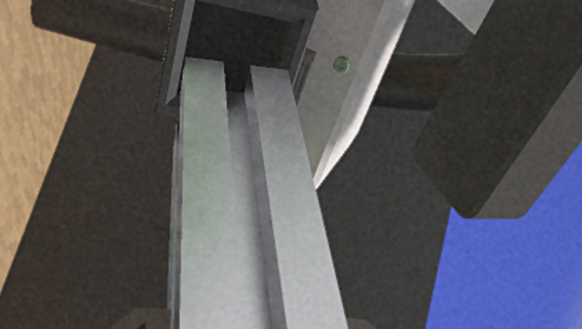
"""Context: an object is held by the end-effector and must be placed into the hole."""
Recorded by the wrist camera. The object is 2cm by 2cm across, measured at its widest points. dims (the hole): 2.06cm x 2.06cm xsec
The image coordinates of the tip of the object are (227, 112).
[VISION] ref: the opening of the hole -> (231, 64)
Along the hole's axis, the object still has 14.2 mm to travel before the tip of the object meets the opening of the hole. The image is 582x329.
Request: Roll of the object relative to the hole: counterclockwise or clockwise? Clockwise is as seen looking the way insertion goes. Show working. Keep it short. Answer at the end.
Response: Across its leading end, its midline runs from (178, 106) to (276, 117)
Matched to the hole, that would run from (179, 102) to (275, 121)
So it's rolled about 4° counterclockwise
So: counterclockwise
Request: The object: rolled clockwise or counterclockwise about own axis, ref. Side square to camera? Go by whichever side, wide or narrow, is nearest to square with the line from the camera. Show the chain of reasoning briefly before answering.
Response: Across its leading end, its midline runs from (178, 106) to (276, 117)
Square to the camera, that would run from (178, 117) to (277, 106)
So it's rolled about 14° clockwise
So: clockwise
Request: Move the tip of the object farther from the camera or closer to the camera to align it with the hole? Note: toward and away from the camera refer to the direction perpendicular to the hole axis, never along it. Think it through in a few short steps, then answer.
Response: Leading end at (227, 112), hole at (231, 64)
Gap along the axis ≈ 14.2 mm
Pushed straight in, it lands at (227, 81)
Its miss has a component of 16.8 px farther from the camera
Scale that way ≈ 4.56 px/mm
Offset = 16.8 / 4.56 = 3.7 mm
So: closer
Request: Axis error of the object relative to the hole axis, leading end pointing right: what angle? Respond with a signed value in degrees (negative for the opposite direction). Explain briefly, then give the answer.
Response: Leading end at (227, 112)
50 mm back along its center line: (240, 274)
If it were straight, that would be at (228, 272)
The difference has a component of 12.2 px right
At about 6.74 px/mm, that's 12.2 / 6.74 = 1.8 mm
Its rear end leans asin(1.8 / 50) = 2° that way, so its leading end points left
So: -2
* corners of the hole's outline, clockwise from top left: (194, 3), (293, 25), (264, 118), (175, 99)
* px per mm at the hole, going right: 4.7
